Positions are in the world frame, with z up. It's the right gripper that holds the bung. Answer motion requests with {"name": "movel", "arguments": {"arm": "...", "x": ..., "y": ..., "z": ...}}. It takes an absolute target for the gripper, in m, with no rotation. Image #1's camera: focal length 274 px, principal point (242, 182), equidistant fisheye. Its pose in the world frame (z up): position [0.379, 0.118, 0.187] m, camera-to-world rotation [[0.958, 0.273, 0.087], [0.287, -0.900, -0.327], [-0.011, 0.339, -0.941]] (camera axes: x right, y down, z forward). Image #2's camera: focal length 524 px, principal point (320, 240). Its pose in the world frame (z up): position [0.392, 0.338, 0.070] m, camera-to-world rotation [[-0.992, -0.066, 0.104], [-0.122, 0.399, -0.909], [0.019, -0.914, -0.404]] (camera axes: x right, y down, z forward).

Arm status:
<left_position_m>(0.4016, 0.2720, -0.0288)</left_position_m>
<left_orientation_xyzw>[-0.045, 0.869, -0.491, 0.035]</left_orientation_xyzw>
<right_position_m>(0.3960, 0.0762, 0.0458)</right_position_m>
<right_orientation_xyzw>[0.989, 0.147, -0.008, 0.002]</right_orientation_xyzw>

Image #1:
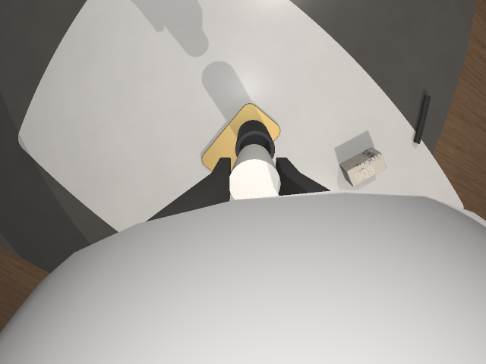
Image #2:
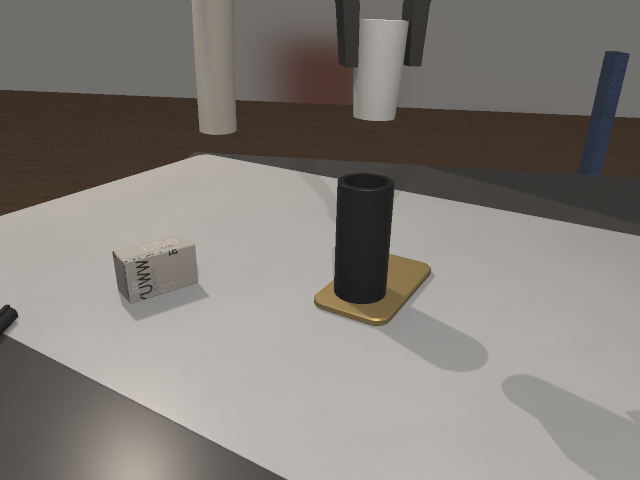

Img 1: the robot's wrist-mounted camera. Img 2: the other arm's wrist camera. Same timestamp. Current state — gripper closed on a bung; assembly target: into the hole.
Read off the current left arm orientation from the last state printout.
[-0.045, 0.869, -0.491, 0.035]
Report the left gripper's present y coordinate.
0.2720
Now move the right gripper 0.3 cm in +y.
{"name": "movel", "arguments": {"arm": "right", "x": 0.3960, "y": 0.0792, "z": 0.0458}}
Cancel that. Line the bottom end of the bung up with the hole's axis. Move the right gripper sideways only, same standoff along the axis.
{"name": "movel", "arguments": {"arm": "right", "x": 0.3981, "y": 0.0755, "z": 0.0458}}
